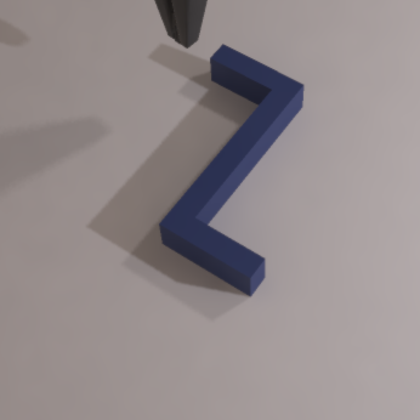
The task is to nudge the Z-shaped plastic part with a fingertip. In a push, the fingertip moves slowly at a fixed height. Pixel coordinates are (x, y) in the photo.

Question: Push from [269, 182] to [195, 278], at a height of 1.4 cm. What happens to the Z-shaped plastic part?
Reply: It slides, and turns clockwise by about 10° (seen from above).
